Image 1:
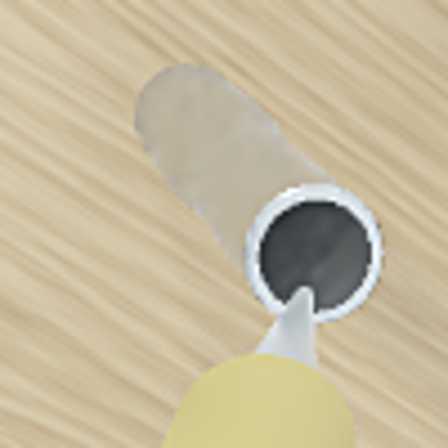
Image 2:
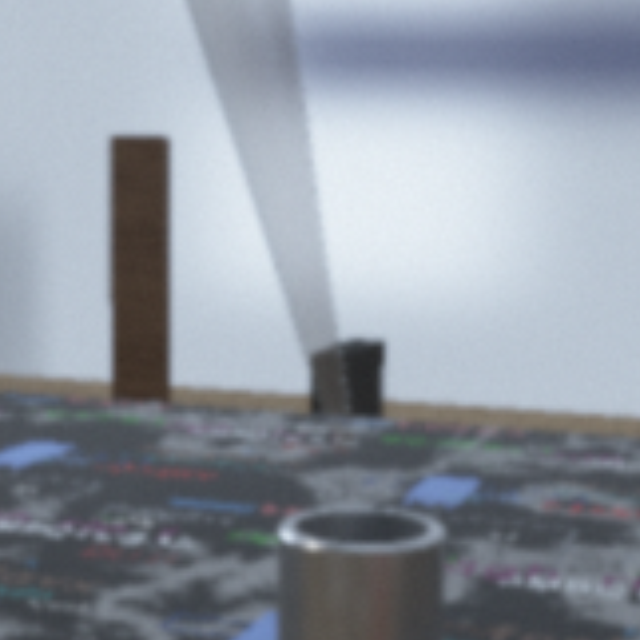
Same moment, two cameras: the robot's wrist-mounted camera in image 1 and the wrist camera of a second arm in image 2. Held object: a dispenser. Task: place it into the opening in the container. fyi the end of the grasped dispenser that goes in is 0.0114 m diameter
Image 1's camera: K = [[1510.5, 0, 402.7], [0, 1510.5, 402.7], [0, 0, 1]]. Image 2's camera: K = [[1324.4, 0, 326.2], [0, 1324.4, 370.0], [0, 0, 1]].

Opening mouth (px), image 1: x=315, y=256
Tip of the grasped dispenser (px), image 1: x=304, y=294
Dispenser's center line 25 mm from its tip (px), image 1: x=289, y=349
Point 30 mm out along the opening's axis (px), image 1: x=366, y=311
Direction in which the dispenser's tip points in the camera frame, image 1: [0.01, -0.33, 0.95]
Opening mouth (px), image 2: x=361, y=526
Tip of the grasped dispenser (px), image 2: x=344, y=447
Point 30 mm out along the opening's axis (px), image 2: x=366, y=274
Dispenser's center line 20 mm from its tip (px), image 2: x=305, y=280
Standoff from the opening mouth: 10 mm
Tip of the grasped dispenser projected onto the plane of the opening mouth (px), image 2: x=343, y=535
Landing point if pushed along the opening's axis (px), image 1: x=289, y=276
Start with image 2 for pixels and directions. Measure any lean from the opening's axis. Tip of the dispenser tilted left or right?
Right
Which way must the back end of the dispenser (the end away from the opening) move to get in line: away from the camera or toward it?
Away from the camera
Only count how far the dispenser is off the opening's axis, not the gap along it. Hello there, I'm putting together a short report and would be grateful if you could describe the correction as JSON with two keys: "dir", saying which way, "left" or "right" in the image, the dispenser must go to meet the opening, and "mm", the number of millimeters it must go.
{"dir": "right", "mm": 2}
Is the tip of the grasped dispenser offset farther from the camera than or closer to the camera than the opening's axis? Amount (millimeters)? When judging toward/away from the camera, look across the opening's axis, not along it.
4 mm closer
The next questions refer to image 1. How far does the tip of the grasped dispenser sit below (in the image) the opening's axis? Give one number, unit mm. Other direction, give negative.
+3
